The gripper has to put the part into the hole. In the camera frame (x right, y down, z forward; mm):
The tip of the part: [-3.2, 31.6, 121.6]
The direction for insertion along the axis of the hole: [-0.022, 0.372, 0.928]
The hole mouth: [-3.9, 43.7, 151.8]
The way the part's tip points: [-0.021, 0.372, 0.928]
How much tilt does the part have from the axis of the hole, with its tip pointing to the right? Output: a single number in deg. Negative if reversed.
0.0
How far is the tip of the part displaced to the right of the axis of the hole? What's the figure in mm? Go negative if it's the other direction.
0.0
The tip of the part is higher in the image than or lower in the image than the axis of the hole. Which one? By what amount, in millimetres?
0.0 mm
